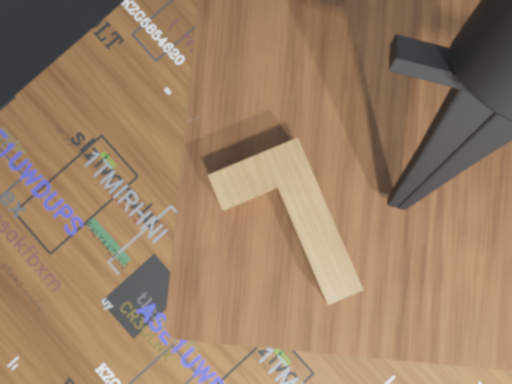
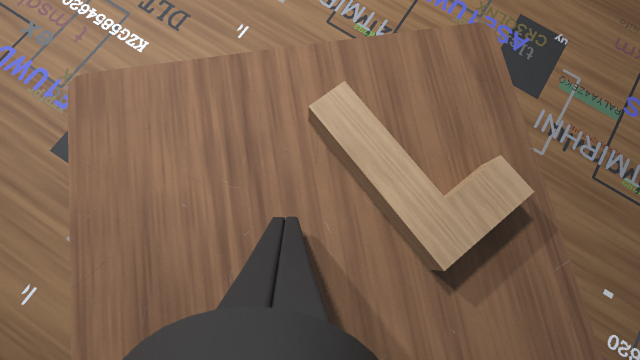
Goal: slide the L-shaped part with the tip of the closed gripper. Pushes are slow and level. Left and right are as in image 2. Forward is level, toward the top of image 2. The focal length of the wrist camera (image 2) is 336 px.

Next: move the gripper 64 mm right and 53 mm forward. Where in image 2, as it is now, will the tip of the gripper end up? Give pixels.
(410, 122)

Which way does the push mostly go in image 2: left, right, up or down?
right

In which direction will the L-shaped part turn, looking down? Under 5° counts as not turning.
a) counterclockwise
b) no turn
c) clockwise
c
